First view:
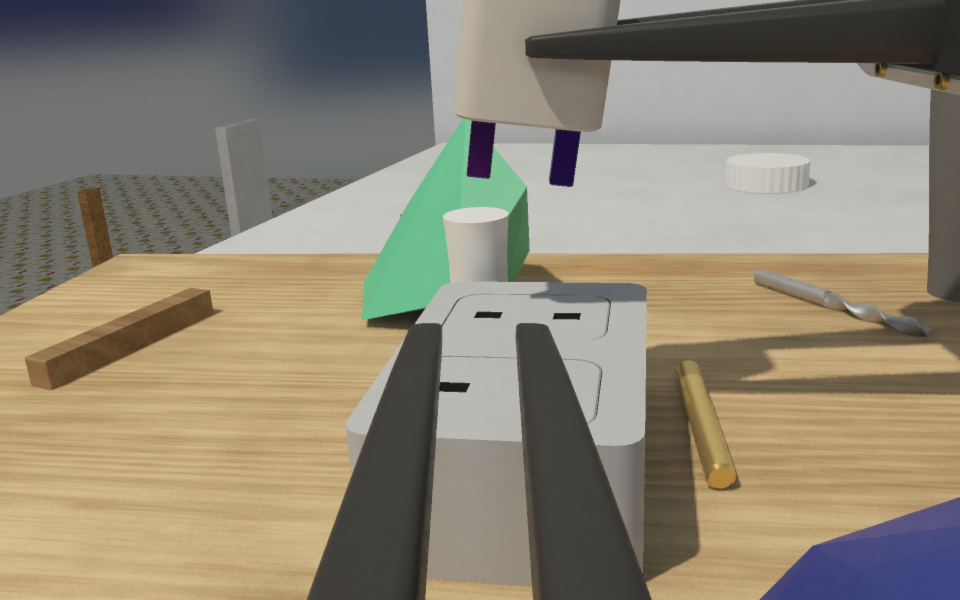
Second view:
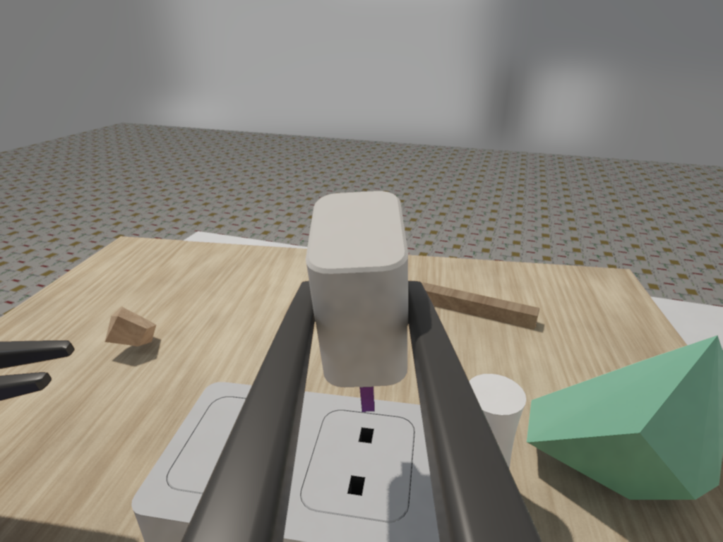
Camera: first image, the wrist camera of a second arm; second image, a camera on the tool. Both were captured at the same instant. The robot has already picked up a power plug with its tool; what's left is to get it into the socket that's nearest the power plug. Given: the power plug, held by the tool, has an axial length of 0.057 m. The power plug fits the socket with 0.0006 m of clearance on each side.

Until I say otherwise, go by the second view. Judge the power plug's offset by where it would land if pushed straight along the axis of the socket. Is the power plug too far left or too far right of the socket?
right
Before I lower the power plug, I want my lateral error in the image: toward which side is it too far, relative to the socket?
The right.
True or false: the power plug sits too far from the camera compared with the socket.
True
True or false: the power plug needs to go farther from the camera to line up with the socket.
False
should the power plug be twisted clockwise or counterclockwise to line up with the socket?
clockwise
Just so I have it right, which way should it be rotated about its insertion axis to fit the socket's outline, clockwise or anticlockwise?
Clockwise
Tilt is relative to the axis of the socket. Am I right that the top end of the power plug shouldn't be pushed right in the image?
No
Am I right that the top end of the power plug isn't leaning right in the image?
Yes
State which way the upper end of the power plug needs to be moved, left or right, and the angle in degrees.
Right, 3 degrees
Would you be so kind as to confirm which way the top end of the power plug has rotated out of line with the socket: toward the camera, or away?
Toward
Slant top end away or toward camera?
away
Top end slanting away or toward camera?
toward
